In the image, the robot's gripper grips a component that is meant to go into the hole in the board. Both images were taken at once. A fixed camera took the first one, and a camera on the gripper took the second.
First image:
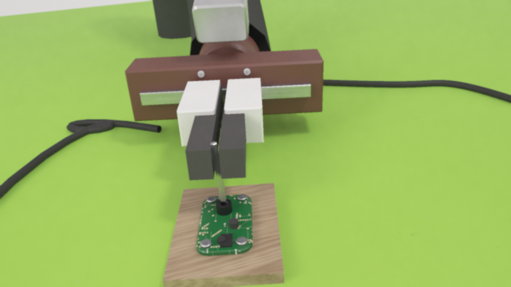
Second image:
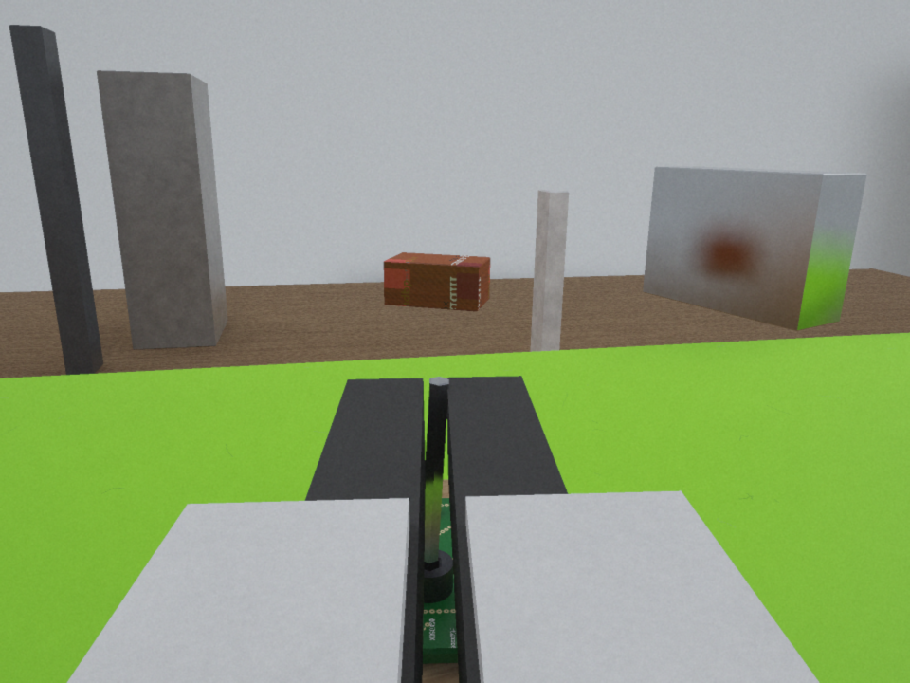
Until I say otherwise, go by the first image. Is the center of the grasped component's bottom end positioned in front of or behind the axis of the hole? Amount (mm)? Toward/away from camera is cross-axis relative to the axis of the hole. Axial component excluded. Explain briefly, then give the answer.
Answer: The first image: tip at (223, 199), hole at (223, 203)
The second image: tip at (429, 557), hole at (429, 562)
Let g be the gap along the axis, d the offset away from the first image's camera, and s the offset to the right in the first image
s ≈ 0.2 mm
In the first image it looks 1.8 mm out along the axis: 0.82 g + 0.57 d = 1.8
In the second image it looks 0.9 mm out along the axis: 0.82 g - 0.57 d - 0.07 s = 0.9
Solving: g = 1.7 mm, d = 0.8 mm
Answer: Behind, 0.8 mm
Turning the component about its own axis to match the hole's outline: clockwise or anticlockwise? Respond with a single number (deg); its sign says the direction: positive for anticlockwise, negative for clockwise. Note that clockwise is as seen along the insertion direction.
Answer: +1
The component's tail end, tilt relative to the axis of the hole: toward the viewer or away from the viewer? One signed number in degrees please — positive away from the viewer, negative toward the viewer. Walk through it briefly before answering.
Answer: If it were straight, the component would be seen about 55° from end-on
It's seen about 59° from end-on
Its tail end leans 59 - 55 = 4° away from the viewer, so its tip points toward the viewer
Answer: +4
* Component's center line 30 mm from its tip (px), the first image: (215, 152)
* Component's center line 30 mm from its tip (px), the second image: (437, 412)
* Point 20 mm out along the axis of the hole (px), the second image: (429, 466)
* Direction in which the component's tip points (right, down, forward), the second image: [-0.06, 0.94, 0.33]
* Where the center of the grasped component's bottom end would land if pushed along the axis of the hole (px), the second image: (429, 565)
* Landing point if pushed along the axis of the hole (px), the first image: (223, 202)
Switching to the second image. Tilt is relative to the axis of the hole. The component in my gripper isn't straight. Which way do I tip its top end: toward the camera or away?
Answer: Away from the camera.
